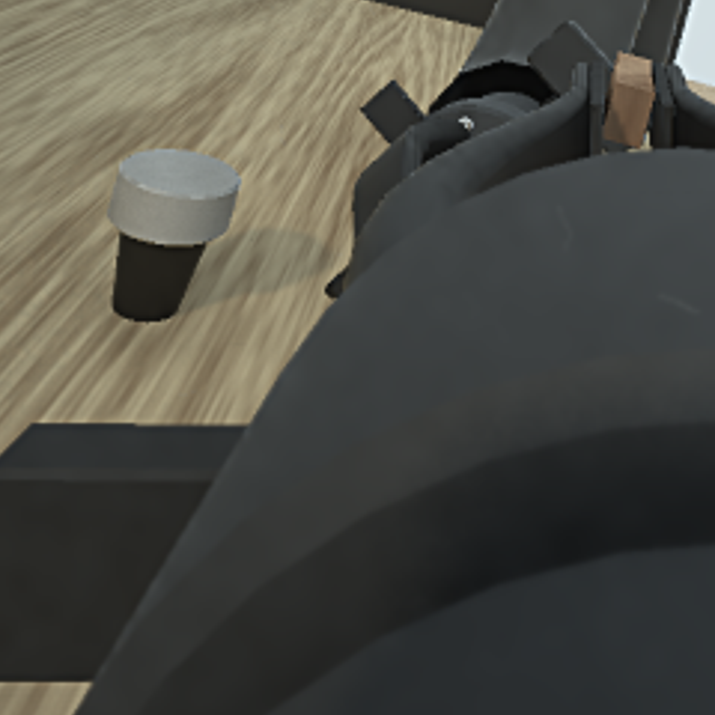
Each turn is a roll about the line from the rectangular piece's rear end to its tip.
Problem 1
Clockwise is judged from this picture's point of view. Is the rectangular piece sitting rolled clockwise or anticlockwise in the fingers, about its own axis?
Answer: Clockwise
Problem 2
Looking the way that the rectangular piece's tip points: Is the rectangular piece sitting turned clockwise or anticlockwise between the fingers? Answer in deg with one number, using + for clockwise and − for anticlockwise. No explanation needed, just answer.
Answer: 15
